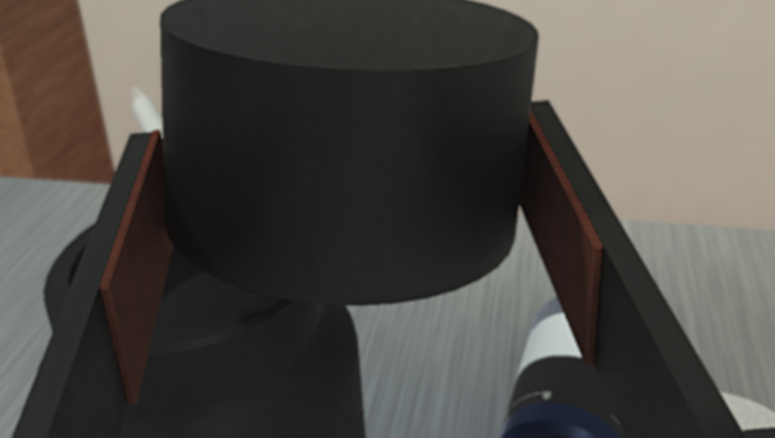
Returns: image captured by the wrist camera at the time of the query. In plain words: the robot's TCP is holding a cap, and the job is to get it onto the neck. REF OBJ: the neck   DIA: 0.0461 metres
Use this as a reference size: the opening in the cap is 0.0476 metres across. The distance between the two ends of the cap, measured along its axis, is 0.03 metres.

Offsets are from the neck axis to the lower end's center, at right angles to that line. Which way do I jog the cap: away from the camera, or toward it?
away
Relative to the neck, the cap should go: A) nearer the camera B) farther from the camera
B
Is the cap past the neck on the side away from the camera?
No
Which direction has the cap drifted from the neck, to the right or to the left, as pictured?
It has drifted to the right.
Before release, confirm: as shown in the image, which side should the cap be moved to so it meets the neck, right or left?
Left
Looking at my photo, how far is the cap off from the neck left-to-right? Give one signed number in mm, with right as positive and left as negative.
+26.0 mm
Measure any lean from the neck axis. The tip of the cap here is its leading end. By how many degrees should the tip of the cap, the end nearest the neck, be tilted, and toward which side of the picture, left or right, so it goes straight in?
8° to the right
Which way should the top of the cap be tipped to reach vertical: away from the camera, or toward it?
toward
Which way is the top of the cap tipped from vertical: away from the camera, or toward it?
away
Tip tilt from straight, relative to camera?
6° toward the camera.
